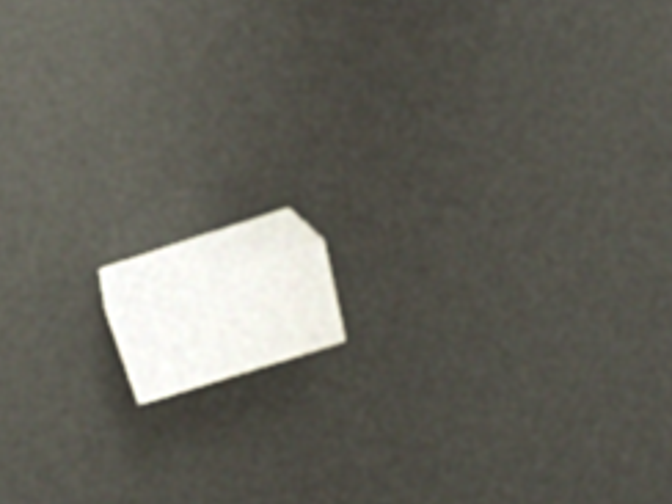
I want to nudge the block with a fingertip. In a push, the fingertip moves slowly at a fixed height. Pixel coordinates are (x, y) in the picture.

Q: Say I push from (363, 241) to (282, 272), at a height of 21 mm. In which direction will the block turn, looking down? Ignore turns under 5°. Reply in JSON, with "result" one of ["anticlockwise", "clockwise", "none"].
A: {"result": "none"}
